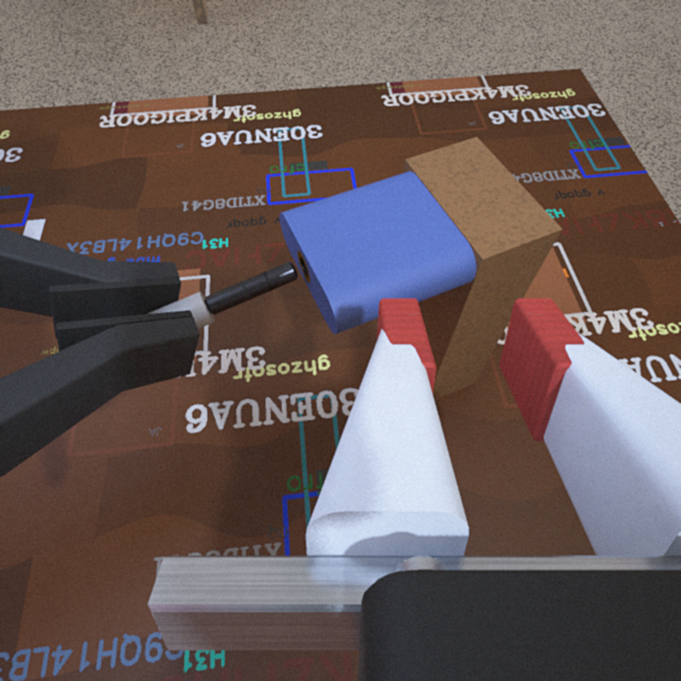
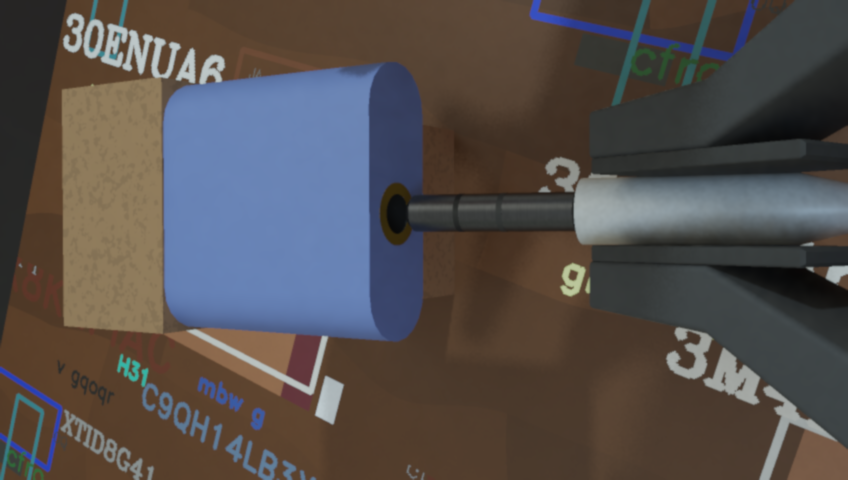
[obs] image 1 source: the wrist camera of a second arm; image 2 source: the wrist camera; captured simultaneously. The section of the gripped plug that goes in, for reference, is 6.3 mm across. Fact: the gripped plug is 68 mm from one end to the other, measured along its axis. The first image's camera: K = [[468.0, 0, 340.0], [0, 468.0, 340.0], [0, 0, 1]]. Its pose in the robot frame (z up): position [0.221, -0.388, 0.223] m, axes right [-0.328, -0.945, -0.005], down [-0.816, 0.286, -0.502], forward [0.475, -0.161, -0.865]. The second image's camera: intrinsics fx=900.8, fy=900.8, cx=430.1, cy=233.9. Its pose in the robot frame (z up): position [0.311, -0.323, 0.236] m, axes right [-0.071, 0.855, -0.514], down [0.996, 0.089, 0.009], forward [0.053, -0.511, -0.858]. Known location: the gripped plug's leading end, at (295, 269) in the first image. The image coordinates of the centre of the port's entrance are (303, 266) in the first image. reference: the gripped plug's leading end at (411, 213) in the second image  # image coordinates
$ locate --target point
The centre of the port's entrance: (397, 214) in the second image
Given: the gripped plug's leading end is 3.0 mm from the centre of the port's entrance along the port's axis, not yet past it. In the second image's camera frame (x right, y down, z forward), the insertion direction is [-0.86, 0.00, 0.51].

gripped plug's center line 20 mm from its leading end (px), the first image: (237, 294)
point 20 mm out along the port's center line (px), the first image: (244, 287)
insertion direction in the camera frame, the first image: [0.91, -0.36, 0.20]
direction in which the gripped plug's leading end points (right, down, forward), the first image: [0.91, -0.41, 0.11]
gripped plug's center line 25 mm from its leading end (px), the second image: (552, 211)
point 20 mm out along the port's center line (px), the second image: (501, 212)
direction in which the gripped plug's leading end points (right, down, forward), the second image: [-0.91, 0.00, 0.42]
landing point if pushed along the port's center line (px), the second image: (396, 213)
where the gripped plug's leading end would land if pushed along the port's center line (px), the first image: (303, 266)

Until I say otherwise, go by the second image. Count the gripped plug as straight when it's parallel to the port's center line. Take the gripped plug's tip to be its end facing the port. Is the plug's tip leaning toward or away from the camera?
It's leaning toward the camera.

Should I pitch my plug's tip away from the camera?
Yes.

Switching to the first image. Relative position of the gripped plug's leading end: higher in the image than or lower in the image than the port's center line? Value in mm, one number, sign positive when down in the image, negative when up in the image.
0.0
